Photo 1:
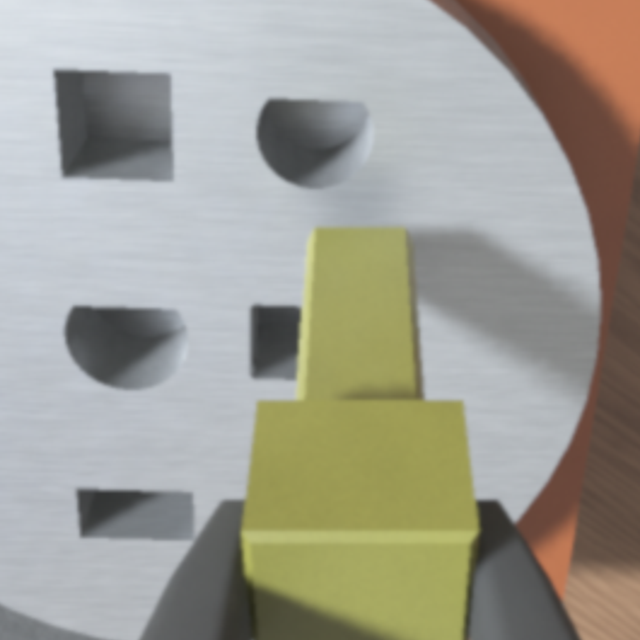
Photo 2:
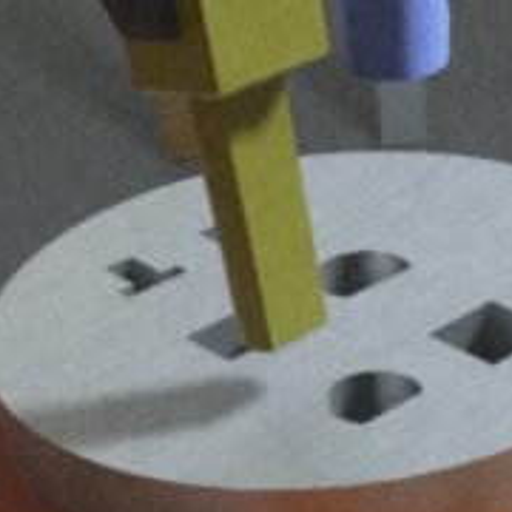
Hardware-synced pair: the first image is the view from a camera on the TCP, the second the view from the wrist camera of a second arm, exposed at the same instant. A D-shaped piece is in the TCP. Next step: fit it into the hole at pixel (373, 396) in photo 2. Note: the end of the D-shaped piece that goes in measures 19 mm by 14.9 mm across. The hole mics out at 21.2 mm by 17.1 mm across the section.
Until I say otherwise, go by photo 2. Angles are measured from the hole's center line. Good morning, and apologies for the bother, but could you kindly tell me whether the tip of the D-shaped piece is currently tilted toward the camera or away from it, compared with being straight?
Toward
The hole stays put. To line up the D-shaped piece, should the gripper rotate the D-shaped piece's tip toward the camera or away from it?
Rotate the tip 7° away from the camera.
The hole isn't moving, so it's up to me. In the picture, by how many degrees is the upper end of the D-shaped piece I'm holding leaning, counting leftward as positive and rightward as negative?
5°
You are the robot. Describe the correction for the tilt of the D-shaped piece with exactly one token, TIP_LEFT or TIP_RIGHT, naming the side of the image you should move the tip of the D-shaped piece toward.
TIP_LEFT
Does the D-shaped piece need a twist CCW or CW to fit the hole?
It needs a 3° twist CW.
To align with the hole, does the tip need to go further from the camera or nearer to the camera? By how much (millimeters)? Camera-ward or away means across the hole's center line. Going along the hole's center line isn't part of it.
8 mm nearer
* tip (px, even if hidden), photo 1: (360, 250)
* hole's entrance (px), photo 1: (314, 134)
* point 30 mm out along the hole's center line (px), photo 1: (309, 200)
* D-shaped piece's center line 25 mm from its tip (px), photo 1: (360, 342)
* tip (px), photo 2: (285, 334)
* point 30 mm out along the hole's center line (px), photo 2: (364, 263)
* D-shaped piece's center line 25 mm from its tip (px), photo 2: (260, 216)
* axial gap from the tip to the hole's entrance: 12 mm
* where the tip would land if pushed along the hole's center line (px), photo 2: (290, 385)
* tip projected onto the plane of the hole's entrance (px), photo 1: (359, 221)
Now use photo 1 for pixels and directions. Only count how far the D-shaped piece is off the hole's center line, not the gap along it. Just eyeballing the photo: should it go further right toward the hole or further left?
It should go further left.
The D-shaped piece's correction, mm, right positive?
-8 mm
